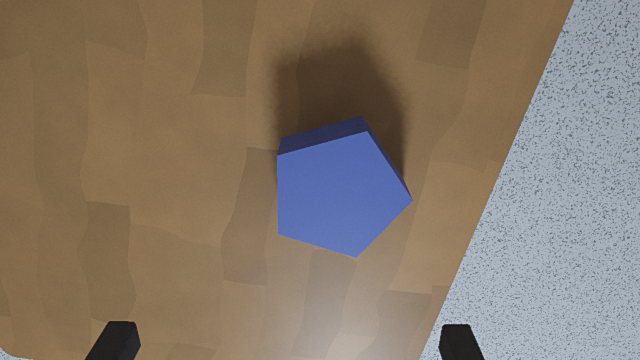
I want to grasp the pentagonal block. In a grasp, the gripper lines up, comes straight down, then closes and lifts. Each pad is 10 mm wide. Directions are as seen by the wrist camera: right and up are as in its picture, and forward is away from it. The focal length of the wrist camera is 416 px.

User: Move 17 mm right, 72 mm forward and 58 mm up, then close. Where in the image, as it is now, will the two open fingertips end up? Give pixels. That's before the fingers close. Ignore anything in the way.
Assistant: (229, 175) and (433, 177)

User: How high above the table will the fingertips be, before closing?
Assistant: 19 mm

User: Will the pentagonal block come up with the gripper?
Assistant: Yes

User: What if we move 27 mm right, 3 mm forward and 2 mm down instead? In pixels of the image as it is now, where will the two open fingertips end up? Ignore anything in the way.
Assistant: (214, 336) and (508, 339)

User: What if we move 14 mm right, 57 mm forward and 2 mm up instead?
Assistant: (215, 287) and (434, 289)

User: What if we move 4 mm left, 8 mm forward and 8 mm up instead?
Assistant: (139, 304) and (424, 306)

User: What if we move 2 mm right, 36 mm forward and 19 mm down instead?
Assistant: (178, 345) and (421, 347)
